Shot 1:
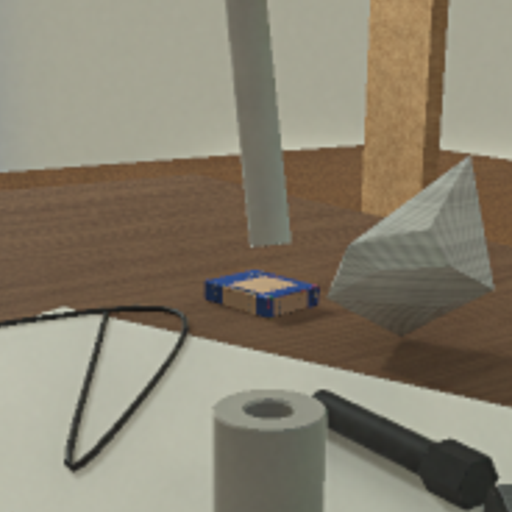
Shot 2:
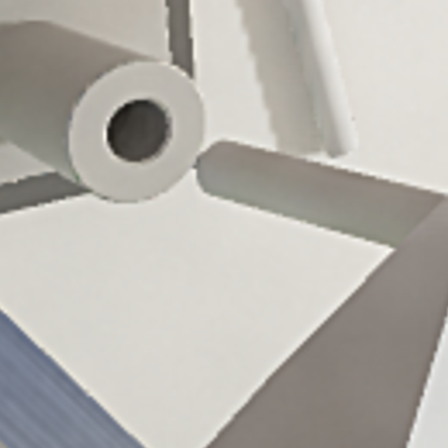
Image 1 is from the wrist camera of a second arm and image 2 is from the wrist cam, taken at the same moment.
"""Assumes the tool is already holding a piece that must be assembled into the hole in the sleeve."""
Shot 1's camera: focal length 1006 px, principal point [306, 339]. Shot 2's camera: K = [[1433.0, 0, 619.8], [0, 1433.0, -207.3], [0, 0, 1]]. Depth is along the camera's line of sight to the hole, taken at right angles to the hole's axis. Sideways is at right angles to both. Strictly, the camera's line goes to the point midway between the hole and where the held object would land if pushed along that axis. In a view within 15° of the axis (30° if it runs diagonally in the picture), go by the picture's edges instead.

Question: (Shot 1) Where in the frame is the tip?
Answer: [270, 245]
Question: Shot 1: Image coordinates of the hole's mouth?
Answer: [269, 408]
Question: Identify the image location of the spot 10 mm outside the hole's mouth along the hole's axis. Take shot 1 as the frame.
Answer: [270, 351]
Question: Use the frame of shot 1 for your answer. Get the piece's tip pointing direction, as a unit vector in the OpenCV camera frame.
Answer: [0.10, 0.99, 0.08]
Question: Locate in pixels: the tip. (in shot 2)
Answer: [219, 167]
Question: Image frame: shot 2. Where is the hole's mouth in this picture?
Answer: [138, 131]
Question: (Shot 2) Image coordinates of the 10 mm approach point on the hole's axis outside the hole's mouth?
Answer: [165, 144]
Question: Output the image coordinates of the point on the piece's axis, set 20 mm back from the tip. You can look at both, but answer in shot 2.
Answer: [332, 197]
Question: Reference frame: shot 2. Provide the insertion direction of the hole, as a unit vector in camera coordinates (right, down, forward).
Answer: [-0.61, 0.02, 0.79]
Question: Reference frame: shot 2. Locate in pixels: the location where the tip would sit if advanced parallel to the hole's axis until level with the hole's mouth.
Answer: [138, 128]
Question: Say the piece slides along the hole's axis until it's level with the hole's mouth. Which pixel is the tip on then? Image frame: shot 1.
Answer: [268, 409]
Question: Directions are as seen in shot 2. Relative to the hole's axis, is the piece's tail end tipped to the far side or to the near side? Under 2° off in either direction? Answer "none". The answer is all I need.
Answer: Far side
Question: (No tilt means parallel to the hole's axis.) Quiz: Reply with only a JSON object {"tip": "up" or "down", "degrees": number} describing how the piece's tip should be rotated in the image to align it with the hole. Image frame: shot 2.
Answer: {"tip": "up", "degrees": 6}
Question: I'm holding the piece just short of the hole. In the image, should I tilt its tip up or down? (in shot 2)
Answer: Up
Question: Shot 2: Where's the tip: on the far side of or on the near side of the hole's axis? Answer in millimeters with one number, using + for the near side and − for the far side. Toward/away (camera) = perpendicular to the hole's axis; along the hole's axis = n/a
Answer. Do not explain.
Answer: 0.3
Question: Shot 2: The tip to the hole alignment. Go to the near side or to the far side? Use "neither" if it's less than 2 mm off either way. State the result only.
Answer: neither
